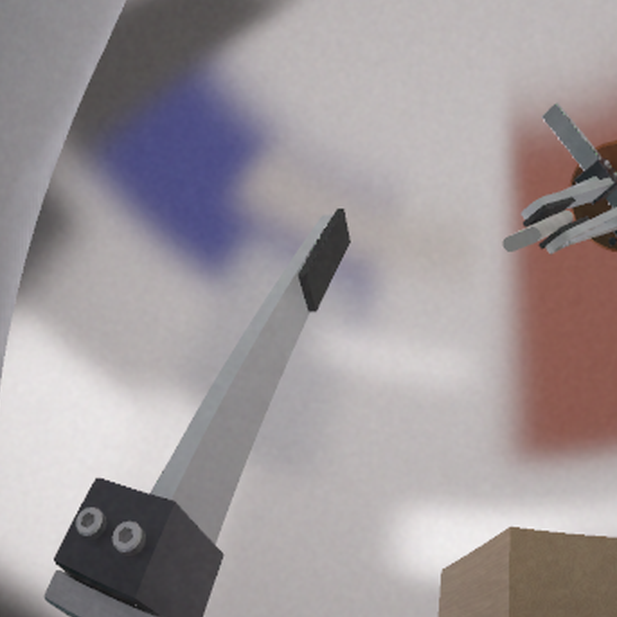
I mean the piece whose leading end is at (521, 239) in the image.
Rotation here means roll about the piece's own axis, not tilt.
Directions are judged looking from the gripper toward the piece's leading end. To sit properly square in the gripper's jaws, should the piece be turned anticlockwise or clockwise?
Clockwise

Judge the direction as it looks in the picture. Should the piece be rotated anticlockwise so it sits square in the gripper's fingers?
Yes
